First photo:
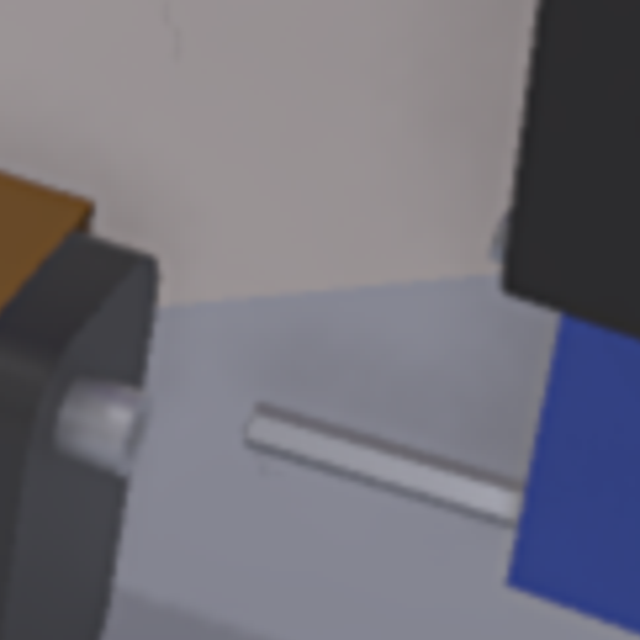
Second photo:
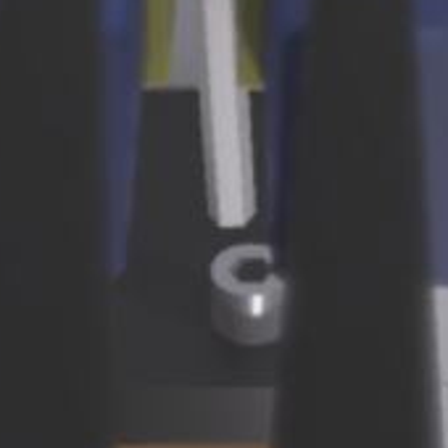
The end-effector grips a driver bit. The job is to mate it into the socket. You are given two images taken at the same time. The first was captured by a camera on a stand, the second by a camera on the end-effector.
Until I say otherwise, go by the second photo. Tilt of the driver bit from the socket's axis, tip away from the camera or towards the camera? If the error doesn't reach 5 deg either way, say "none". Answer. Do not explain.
none

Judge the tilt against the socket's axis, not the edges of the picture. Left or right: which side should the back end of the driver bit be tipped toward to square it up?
Right

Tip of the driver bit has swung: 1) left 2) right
2

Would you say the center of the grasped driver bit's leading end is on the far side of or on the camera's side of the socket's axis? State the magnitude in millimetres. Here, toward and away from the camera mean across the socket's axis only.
4.3 mm to the camera's side

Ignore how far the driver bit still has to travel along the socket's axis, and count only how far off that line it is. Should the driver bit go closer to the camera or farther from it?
Farther
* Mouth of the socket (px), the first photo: (135, 434)
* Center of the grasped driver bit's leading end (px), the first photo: (250, 424)
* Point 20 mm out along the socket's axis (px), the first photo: (326, 499)
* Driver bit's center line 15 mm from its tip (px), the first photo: (398, 469)
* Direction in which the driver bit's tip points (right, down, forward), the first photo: [-0.88, -0.28, 0.38]
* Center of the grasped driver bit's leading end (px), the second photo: (232, 215)
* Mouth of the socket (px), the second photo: (251, 269)
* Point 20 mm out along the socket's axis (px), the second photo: (250, 118)
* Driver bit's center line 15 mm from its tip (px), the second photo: (224, 95)
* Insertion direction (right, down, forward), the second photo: [0.01, 0.89, 0.45]
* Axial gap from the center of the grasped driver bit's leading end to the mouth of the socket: 10.7 mm
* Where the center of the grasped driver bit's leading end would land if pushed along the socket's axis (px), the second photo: (232, 295)
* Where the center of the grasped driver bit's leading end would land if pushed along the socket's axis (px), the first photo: (149, 390)
